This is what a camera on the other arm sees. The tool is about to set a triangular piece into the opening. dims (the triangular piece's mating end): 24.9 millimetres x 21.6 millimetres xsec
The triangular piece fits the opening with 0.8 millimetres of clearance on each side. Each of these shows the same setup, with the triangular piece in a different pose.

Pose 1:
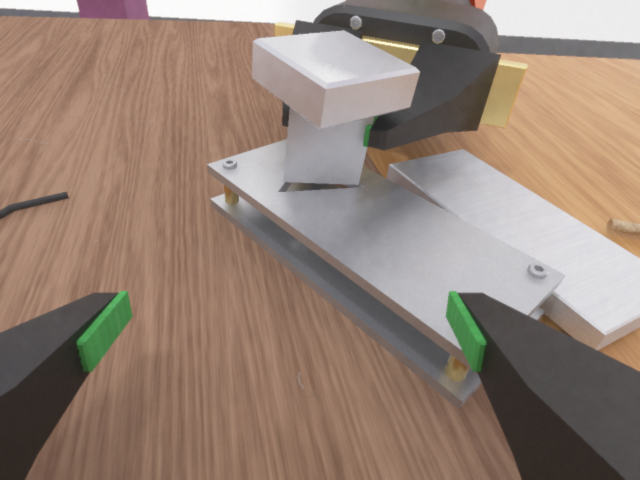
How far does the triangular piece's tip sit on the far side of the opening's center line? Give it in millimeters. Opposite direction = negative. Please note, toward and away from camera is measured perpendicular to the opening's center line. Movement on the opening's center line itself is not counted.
0
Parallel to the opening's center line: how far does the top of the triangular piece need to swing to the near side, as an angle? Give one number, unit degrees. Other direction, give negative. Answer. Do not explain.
-4
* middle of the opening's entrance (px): [316, 176]
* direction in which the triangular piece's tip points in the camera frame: [-0.13, 0.74, 0.66]

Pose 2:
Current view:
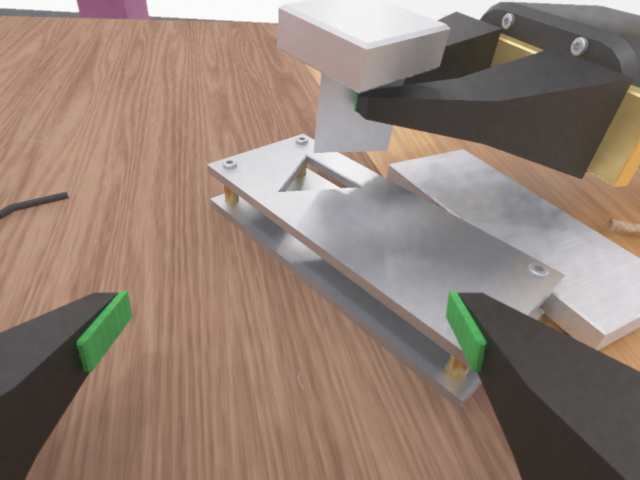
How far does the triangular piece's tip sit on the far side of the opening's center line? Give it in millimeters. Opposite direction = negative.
6
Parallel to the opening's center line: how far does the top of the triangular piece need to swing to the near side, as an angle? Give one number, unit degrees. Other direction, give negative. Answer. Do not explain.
-5
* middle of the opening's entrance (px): [316, 176]
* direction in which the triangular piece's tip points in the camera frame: [-0.10, 0.72, 0.68]

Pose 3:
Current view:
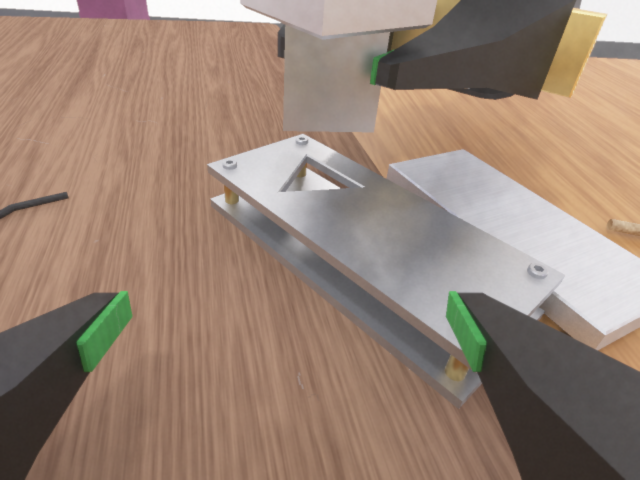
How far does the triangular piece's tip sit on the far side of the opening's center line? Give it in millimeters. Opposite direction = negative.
-11
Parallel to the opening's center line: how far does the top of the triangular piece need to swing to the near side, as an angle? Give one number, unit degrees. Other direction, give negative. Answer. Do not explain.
0
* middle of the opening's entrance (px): [316, 176]
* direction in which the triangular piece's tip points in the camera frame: [-0.07, 0.79, 0.61]

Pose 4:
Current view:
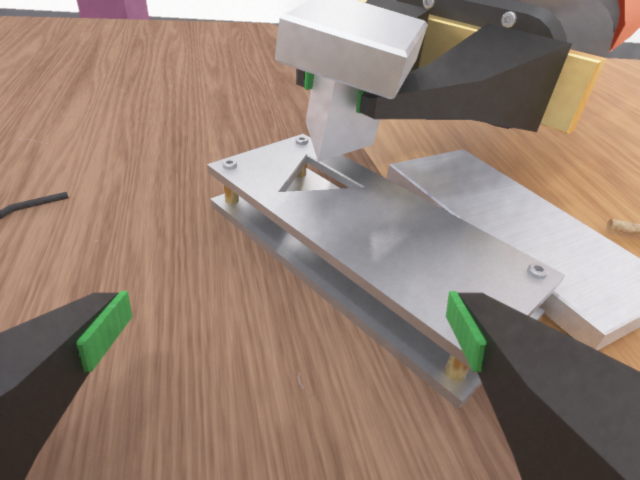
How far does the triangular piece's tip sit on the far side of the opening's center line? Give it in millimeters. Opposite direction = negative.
5
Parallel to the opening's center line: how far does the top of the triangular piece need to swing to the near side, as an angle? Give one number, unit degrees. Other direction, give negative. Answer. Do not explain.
-5
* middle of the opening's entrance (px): [316, 176]
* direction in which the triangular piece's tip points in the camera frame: [-0.18, 0.72, 0.67]

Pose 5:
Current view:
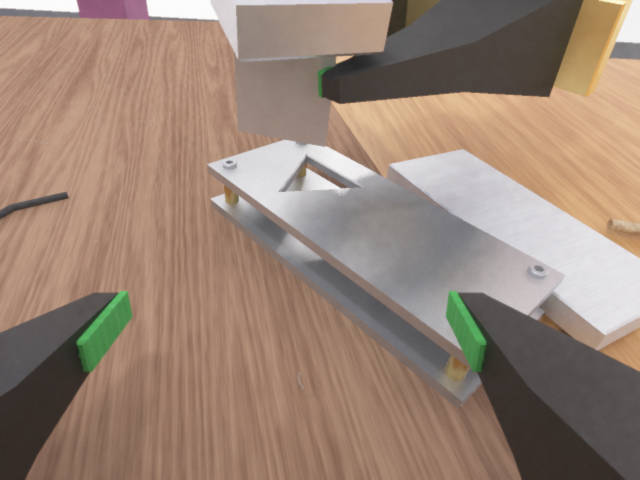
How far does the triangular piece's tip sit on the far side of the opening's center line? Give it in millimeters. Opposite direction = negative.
-10
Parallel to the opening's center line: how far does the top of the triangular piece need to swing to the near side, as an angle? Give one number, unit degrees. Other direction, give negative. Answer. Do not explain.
-8
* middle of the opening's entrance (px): [316, 176]
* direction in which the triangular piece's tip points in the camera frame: [-0.09, 0.70, 0.71]

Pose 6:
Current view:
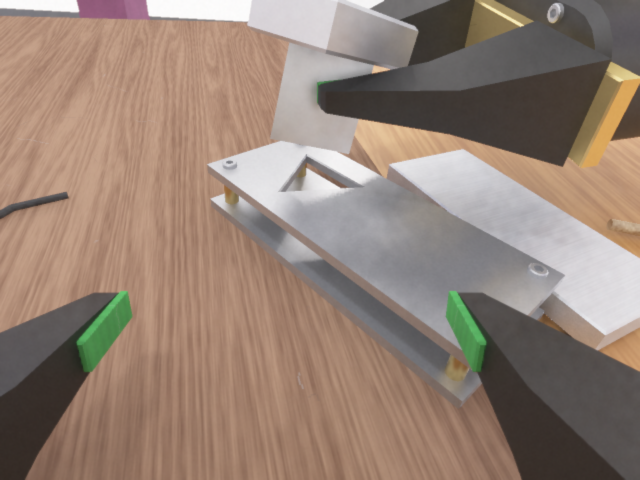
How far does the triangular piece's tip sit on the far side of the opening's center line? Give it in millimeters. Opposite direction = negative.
-2
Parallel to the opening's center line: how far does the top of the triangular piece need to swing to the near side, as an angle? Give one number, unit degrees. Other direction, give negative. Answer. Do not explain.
13
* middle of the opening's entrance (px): [316, 176]
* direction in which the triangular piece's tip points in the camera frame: [-0.24, 0.88, 0.42]

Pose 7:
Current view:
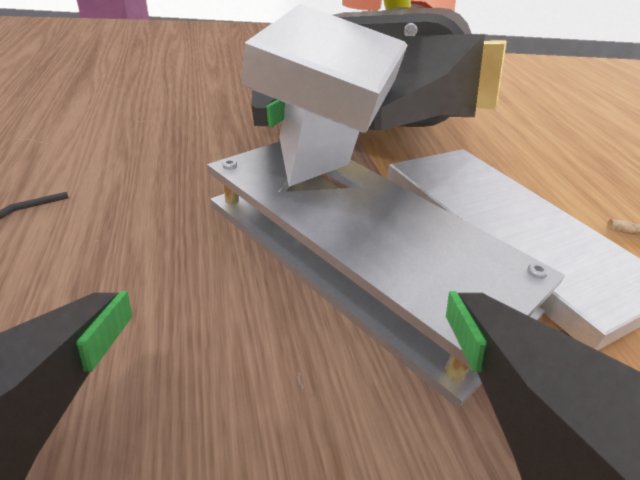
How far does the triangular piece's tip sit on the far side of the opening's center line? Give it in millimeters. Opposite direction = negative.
-5
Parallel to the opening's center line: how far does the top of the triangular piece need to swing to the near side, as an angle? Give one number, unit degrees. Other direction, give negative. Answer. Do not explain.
-9
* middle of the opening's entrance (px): [316, 176]
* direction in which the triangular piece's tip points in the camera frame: [-0.21, 0.67, 0.71]

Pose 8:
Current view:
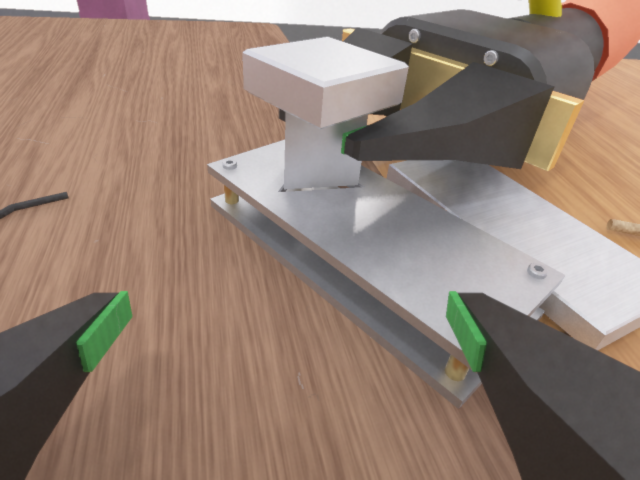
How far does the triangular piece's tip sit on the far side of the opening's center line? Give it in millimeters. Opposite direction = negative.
0
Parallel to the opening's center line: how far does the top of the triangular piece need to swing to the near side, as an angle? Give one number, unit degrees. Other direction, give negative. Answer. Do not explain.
0
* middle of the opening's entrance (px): [316, 176]
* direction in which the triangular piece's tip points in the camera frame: [-0.07, 0.79, 0.61]
